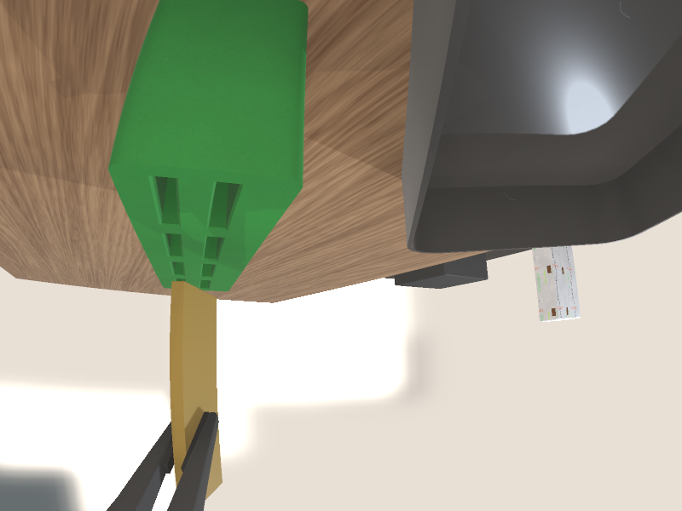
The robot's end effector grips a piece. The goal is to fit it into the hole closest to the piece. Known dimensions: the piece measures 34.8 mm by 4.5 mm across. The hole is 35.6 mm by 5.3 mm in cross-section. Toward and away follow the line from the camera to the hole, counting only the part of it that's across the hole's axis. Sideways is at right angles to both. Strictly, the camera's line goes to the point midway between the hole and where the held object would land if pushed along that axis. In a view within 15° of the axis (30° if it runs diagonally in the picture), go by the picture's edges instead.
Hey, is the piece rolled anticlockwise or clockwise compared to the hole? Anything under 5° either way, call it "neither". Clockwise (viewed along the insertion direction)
anticlockwise
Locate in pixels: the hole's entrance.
[212, 250]
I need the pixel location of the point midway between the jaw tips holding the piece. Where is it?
[199, 414]
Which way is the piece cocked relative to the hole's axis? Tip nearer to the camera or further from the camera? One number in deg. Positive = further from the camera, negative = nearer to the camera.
2
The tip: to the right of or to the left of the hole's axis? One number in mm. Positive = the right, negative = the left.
-5.1
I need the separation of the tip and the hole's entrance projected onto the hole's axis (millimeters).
15.2
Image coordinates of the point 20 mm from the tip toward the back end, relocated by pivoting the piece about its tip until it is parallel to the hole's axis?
[195, 345]
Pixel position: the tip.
[196, 290]
